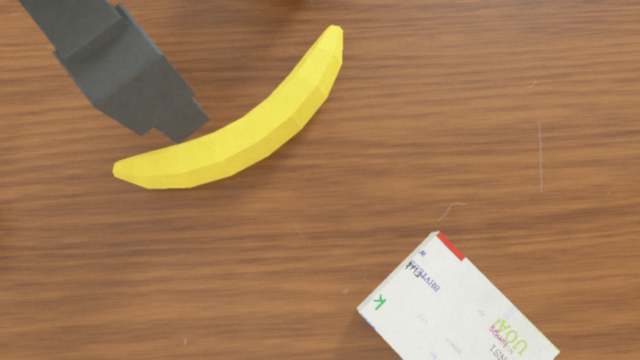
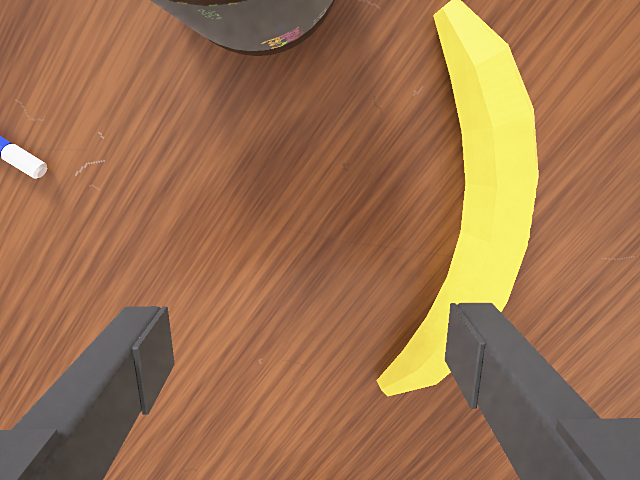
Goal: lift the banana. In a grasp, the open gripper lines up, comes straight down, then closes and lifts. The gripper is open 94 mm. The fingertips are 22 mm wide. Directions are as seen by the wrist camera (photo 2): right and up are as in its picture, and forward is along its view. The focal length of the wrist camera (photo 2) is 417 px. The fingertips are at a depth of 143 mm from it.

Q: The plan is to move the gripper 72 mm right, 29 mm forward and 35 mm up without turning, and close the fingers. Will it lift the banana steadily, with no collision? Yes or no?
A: Yes

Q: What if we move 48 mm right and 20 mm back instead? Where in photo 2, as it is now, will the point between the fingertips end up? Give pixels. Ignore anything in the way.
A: (473, 349)

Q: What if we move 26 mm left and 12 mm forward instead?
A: (240, 326)
